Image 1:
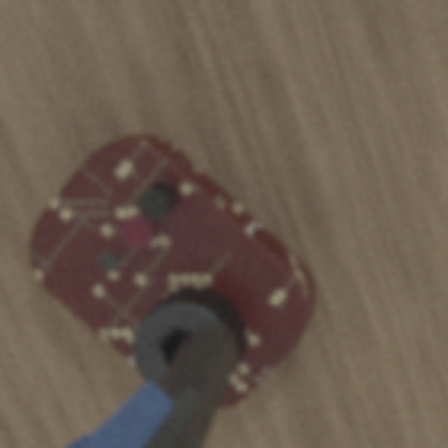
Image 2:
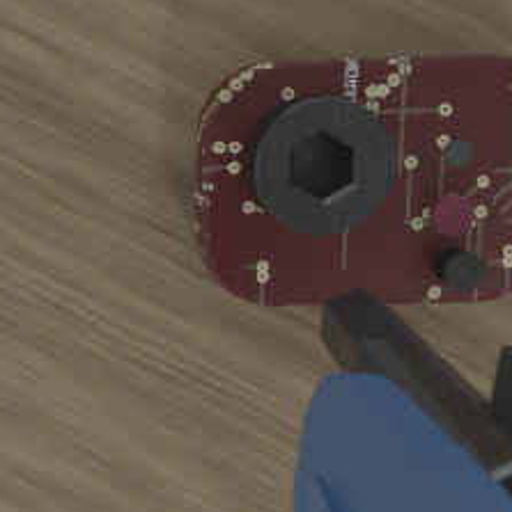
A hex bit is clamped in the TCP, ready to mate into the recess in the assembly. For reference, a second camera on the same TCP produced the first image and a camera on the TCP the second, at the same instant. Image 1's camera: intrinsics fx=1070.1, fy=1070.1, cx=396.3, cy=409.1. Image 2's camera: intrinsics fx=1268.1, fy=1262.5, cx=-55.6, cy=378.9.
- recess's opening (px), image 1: (182, 354)
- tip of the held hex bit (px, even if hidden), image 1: (212, 348)
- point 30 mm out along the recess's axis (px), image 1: (134, 415)
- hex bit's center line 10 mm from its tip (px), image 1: (200, 373)
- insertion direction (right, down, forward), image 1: [0.08, -0.38, 0.92]
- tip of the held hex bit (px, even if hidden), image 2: (353, 321)
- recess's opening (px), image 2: (325, 167)
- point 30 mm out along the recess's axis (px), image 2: (379, 185)
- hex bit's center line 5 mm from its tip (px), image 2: (360, 329)
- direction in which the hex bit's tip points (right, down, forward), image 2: [0.15, -0.24, 0.96]
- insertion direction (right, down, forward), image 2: [0.07, -0.24, 0.97]
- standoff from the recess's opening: 28.1 mm
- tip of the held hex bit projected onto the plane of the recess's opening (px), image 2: (307, 284)
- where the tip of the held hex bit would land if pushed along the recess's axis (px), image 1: (248, 298)
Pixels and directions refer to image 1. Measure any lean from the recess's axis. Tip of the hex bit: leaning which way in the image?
Left
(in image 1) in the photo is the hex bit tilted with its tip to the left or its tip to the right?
left
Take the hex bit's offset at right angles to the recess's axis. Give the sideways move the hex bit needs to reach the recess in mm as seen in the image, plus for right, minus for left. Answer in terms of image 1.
-13.0 mm
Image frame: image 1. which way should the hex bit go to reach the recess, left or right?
left
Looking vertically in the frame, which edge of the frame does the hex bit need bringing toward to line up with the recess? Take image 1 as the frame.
The bottom edge
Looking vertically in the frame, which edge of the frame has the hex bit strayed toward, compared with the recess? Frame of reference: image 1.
The top edge
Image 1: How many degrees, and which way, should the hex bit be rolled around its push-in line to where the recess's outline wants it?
4° counterclockwise.
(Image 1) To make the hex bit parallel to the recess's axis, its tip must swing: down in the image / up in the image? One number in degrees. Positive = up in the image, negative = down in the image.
-3
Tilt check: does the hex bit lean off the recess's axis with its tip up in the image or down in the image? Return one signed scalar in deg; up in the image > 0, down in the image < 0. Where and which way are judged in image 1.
+3
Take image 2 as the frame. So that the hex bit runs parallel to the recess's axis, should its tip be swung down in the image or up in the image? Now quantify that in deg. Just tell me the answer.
0 deg
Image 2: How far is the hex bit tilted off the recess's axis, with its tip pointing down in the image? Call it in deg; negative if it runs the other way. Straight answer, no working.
0
